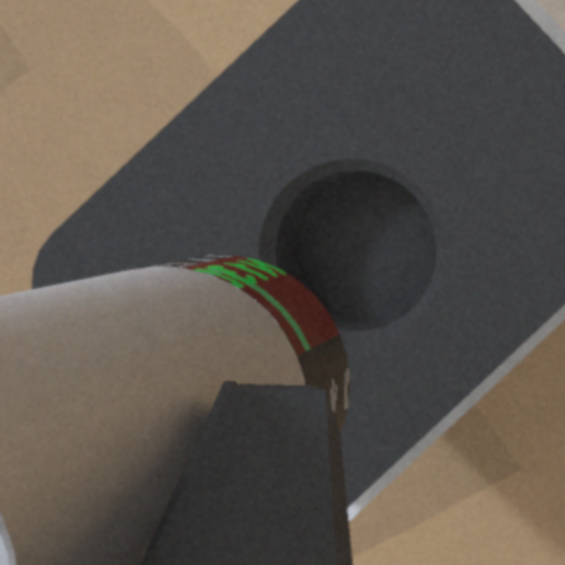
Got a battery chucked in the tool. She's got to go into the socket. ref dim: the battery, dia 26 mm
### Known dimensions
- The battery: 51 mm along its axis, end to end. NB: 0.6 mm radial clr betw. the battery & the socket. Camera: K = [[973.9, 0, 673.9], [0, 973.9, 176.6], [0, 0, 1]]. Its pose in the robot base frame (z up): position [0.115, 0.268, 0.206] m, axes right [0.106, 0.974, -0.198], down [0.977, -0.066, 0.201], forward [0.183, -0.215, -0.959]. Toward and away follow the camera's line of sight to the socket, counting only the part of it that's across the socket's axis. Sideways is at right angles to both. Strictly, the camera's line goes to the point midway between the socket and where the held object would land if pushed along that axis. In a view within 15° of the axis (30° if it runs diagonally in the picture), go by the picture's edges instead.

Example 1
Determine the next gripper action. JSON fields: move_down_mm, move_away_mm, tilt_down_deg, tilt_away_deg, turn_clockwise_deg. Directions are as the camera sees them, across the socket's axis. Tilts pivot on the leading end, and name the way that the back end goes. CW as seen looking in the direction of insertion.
{"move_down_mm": -9.6, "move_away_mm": 5.2, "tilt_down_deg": 0, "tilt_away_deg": 0, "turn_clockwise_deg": 0}
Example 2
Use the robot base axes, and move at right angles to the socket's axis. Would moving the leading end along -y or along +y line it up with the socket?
-y
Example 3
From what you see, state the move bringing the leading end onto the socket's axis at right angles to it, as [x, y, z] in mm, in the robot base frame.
[-7.9, -7.6, 0.3]
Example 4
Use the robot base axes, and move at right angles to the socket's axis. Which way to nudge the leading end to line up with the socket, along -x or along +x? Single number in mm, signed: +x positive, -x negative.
-8
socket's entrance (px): (352, 252)
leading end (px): (222, 382)
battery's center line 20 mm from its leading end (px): (107, 439)
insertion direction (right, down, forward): [0.00, -0.02, 1.00]
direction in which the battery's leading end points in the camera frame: [0.00, -0.02, 1.00]
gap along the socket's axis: 64 mm
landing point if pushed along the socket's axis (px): (401, 294)
